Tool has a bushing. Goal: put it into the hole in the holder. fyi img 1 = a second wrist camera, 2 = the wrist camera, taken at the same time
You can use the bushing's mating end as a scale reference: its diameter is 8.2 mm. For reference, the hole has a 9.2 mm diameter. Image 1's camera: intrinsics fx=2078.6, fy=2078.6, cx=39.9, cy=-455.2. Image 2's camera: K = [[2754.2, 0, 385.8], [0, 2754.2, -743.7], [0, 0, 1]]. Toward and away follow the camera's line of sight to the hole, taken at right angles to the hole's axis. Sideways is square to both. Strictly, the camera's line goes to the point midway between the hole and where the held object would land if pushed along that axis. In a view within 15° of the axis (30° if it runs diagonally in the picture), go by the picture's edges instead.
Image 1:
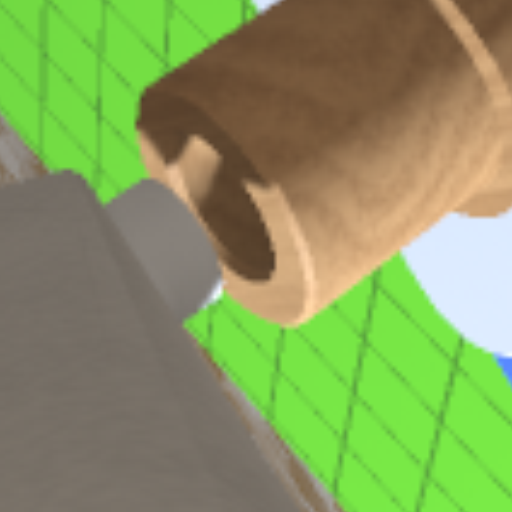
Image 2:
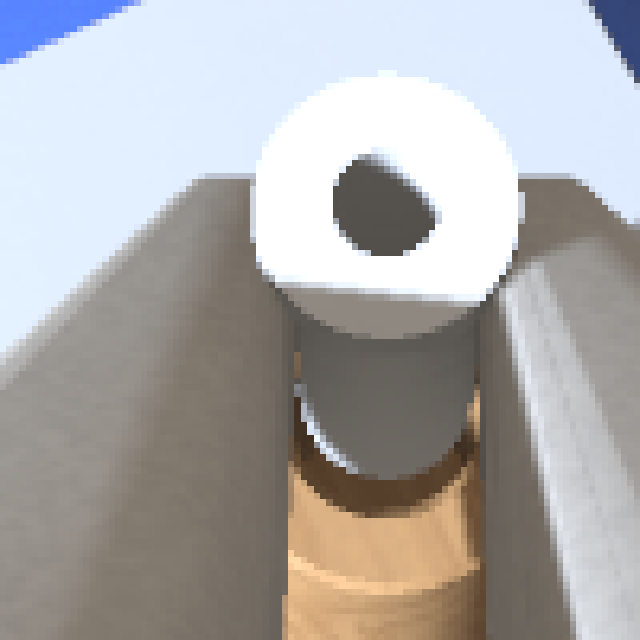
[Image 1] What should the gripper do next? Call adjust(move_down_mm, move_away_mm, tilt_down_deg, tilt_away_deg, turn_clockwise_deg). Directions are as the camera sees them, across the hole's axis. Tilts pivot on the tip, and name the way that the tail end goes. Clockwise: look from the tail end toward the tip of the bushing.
adjust(-0.2, 0.3, 0, 0, 0)
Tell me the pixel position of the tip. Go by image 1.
[179, 238]
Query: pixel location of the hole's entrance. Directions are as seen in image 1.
[217, 206]
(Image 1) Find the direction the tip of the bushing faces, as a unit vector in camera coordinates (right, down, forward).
[0.80, -0.39, 0.46]
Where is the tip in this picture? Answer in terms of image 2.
[386, 388]
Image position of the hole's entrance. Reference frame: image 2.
[385, 405]
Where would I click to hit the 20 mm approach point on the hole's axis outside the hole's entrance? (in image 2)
[385, 242]
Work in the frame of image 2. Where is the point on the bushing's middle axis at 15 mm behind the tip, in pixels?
[386, 265]
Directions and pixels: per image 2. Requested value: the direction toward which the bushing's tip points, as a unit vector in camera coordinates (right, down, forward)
[0.00, 0.66, 0.75]
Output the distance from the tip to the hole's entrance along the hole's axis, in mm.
3.4
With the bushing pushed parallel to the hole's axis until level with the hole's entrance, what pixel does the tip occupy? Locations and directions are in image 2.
[386, 412]
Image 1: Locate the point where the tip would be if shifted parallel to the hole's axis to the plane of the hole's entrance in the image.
[221, 208]
